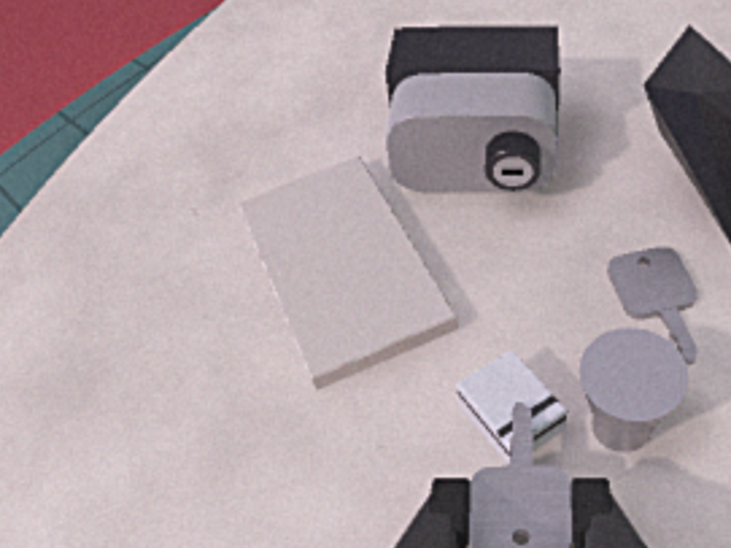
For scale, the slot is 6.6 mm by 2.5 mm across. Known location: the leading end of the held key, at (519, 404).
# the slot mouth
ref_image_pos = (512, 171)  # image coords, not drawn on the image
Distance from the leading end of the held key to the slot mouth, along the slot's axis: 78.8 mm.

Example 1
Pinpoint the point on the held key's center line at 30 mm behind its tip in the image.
(520, 510)
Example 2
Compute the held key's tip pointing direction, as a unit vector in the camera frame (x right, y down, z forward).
[-0.01, -0.81, 0.58]
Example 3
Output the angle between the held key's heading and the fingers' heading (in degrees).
28.9°
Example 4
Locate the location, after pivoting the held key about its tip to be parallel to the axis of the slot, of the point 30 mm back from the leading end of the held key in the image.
(519, 514)
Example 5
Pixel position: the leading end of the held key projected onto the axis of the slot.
(510, 392)
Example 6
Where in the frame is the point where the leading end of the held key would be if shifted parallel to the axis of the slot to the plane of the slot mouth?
(519, 185)
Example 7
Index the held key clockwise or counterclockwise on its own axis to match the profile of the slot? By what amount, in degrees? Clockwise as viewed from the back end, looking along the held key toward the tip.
Unclear from this view: probably between 30.0° clockwise and 13.0° counterclockwise. I'd look again from closer, or from another side.
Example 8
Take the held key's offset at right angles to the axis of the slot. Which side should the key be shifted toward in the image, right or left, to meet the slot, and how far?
Left, 2.1 mm
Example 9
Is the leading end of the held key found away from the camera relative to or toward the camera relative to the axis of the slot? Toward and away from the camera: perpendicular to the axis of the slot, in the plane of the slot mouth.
away
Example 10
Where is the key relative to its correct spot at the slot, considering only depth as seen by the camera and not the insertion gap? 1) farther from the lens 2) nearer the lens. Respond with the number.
1
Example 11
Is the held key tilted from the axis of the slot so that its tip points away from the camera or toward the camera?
away
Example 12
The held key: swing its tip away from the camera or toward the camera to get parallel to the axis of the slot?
toward
